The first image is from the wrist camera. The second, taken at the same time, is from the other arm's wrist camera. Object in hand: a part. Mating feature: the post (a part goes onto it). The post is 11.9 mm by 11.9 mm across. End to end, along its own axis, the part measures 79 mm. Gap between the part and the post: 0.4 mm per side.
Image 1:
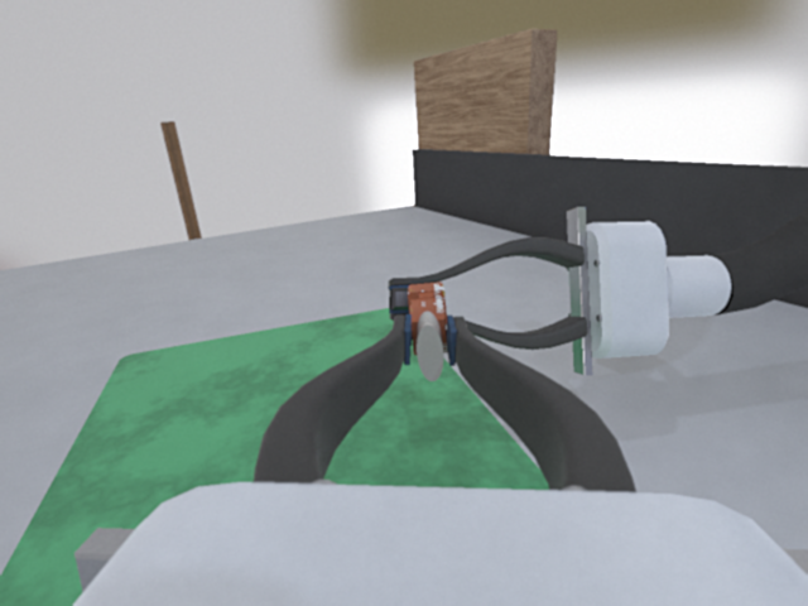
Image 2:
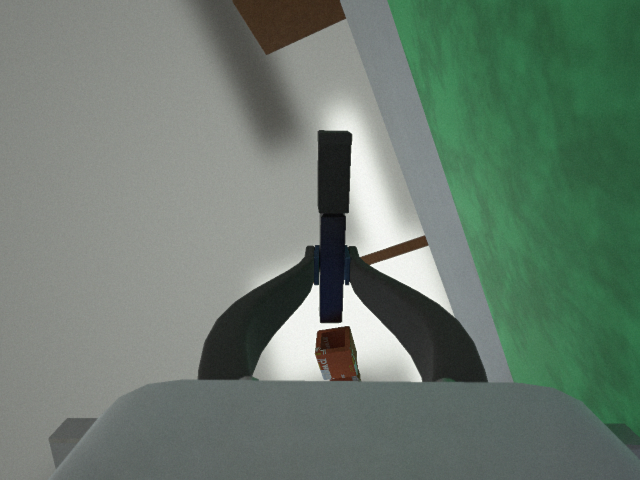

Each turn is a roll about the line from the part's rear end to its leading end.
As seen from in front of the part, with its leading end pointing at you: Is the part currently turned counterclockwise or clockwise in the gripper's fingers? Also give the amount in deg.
6° clockwise
